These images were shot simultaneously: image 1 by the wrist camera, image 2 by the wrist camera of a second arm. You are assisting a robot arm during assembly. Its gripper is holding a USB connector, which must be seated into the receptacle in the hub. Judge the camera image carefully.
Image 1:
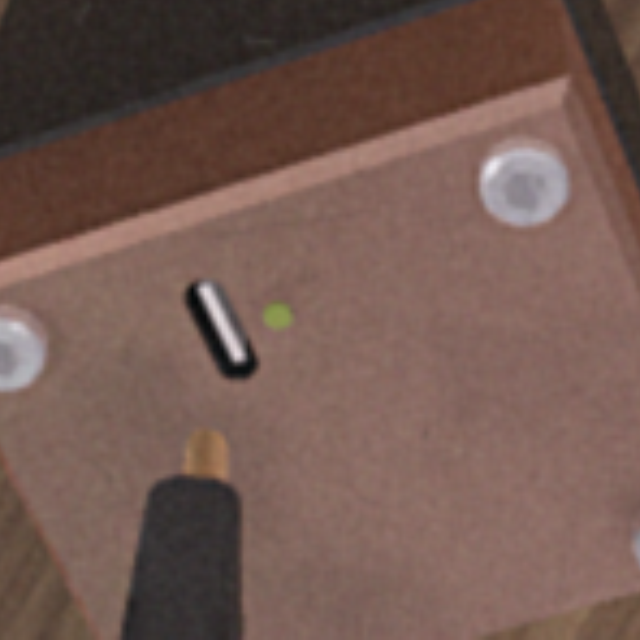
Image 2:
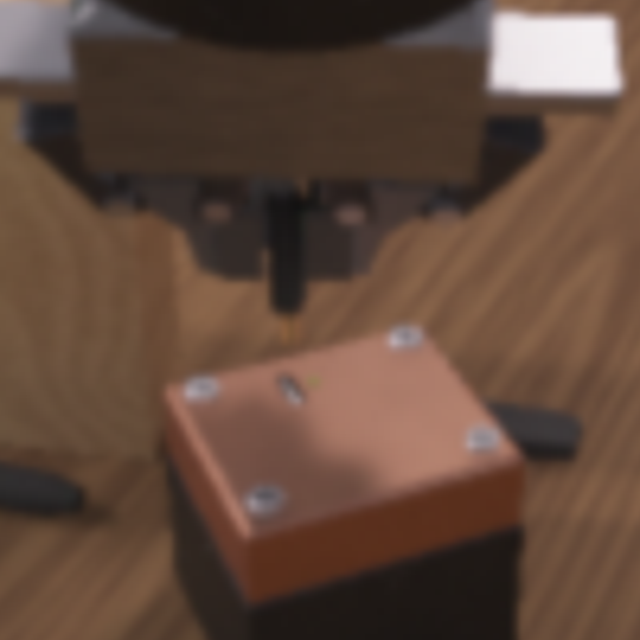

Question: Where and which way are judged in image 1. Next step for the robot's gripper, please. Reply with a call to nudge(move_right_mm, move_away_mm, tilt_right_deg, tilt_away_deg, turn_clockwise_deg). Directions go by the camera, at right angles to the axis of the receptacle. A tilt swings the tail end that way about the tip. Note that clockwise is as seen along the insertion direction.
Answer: nudge(-0.3, -0.9, 1, 2, -22)

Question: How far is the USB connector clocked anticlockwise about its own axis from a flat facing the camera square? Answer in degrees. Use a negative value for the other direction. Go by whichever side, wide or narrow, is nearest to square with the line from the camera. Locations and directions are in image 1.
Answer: 8

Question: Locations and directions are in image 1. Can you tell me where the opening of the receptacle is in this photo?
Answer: (221, 330)

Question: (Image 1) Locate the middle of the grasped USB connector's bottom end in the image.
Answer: (208, 480)

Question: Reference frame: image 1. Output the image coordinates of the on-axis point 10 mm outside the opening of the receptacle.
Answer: (209, 432)

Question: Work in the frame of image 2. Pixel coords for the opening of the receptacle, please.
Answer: (290, 388)

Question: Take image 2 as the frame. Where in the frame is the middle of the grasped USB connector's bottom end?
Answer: (290, 331)

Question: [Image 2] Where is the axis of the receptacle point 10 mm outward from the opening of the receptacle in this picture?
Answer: (289, 343)

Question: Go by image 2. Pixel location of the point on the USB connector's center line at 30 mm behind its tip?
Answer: (283, 179)

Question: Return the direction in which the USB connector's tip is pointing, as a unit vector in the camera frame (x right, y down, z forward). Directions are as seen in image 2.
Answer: [0.00, 0.86, 0.50]

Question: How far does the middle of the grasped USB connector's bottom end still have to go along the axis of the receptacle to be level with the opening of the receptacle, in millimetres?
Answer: 13 mm

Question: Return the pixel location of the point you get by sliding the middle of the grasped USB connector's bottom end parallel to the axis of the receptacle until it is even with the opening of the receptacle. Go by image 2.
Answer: (291, 392)

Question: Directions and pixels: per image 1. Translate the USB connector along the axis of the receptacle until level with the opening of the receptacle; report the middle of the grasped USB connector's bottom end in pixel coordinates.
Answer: (224, 342)

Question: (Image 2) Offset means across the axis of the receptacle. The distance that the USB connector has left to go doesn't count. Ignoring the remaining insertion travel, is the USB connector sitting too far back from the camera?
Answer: No.

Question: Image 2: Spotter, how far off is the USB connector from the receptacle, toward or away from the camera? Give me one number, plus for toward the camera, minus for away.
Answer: +1 mm
